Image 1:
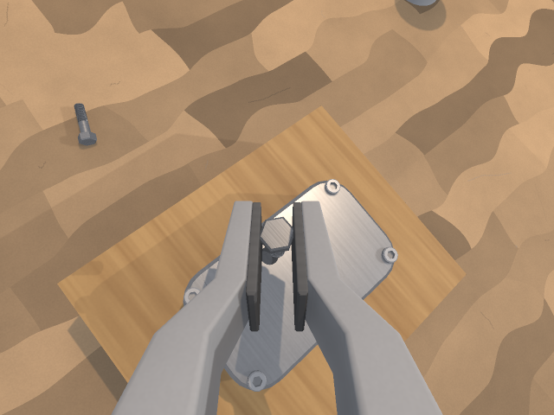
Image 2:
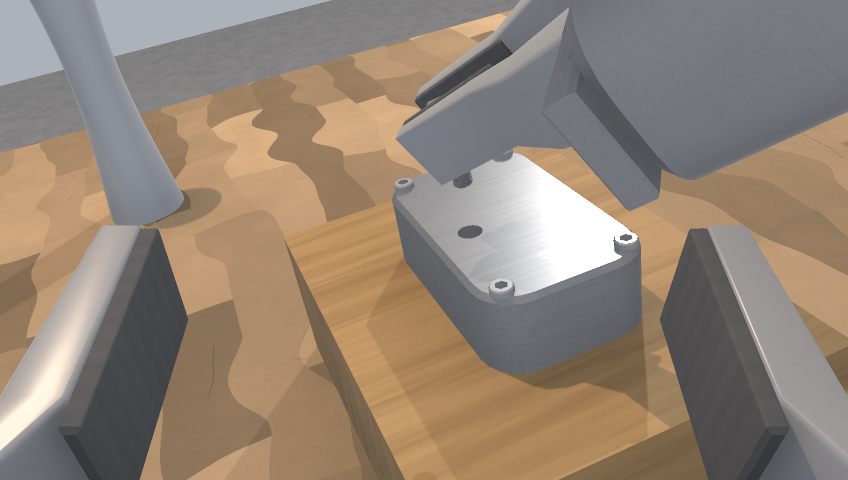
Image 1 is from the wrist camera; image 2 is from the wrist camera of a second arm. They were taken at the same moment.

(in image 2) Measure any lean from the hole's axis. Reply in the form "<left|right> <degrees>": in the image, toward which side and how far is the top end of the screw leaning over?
left 5
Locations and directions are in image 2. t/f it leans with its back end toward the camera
true
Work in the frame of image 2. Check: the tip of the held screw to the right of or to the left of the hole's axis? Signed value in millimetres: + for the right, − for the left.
0
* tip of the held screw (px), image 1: (277,250)
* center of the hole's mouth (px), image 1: (269,255)
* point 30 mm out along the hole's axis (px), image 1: (288,240)
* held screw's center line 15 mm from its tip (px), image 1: (277,239)
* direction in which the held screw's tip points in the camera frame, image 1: [0.00, 0.30, 0.95]
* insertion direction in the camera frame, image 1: [-0.18, 0.26, 0.95]
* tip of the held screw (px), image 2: (463,182)
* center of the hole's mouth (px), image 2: (470,231)
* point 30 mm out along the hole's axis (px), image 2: (453,122)
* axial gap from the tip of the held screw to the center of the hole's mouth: 14 mm
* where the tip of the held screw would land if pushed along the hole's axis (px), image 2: (470,231)
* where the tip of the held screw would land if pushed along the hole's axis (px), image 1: (269,255)
